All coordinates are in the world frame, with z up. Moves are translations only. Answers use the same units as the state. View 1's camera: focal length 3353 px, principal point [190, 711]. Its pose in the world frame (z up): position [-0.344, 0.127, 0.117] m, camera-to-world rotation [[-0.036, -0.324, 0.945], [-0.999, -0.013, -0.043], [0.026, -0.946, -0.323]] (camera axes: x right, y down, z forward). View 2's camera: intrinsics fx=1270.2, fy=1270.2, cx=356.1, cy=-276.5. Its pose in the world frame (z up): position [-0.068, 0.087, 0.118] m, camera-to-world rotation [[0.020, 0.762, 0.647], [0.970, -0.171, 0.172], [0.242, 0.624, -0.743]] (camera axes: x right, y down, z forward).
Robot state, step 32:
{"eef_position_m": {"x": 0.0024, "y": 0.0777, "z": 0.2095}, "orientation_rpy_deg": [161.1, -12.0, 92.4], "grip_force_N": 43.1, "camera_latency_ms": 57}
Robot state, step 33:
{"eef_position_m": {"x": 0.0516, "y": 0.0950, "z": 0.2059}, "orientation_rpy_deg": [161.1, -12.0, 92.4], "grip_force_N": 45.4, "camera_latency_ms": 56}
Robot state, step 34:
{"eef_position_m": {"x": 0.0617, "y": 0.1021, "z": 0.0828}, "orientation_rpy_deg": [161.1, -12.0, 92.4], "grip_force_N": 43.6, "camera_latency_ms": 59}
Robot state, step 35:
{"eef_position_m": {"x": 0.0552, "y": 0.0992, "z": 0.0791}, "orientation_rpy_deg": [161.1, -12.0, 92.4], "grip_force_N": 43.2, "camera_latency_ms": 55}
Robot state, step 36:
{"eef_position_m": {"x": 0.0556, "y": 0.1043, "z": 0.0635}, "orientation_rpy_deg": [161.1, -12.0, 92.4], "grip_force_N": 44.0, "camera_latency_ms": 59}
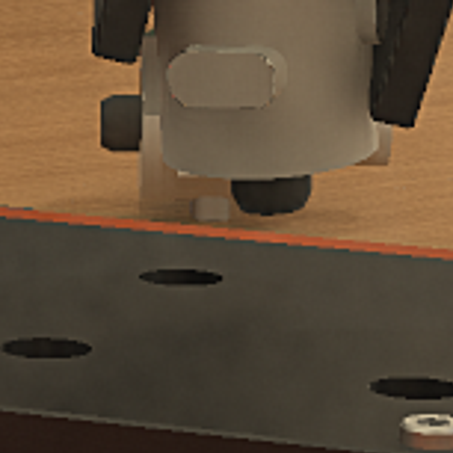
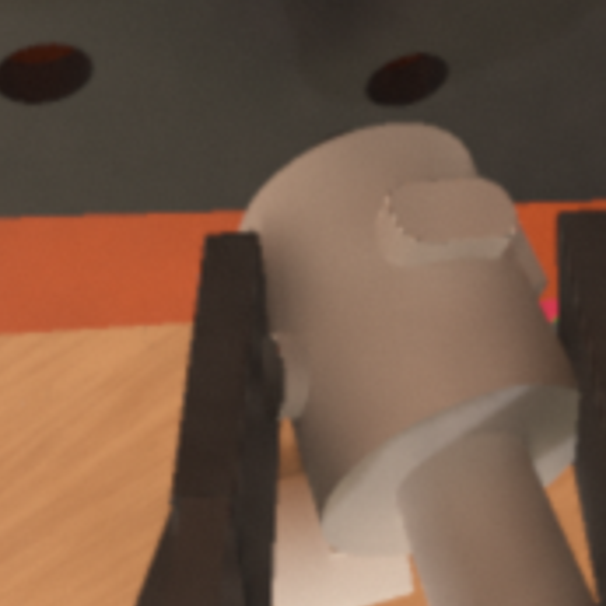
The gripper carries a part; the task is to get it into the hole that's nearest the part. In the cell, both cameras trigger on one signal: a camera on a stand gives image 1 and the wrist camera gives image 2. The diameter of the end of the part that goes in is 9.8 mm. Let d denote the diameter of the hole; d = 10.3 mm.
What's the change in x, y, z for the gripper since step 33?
{"x": 0.0040, "y": 0.0093, "z": -0.1424}
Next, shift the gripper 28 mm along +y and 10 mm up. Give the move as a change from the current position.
{"x": 0.0000, "y": 0.0280, "z": 0.0100}
